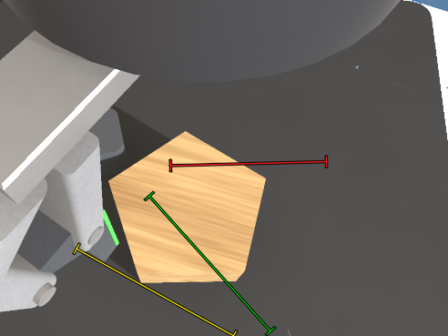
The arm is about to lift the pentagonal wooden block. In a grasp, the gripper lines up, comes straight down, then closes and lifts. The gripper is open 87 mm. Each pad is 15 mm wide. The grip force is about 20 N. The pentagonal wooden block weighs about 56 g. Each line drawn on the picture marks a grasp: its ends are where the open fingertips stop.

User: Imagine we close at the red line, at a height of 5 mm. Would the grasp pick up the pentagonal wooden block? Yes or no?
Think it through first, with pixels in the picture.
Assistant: Open fingertips: (170, 165) and (326, 161)
Way in: a finger hits the pentagonal wooden block at (170, 141).
Answer: No
